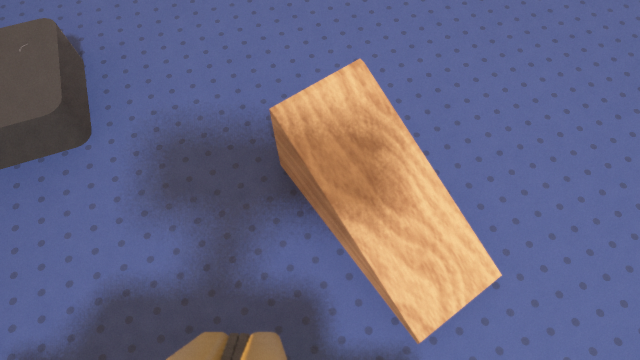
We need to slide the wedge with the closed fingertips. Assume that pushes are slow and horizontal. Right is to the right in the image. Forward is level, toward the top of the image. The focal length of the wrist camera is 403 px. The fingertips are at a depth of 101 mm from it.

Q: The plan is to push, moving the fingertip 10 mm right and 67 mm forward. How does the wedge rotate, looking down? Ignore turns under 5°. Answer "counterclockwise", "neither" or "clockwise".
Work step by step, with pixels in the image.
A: The push goes from (240, 343) to (289, 122).
In the image, it goes mostly up.
The center of mass is at (365, 179). Projected to the push's height, it's at (366, 173).
The push's line passes left of the center of mass.
Pushing up, left of the center of mass, turns it clockwise.
Answer: clockwise
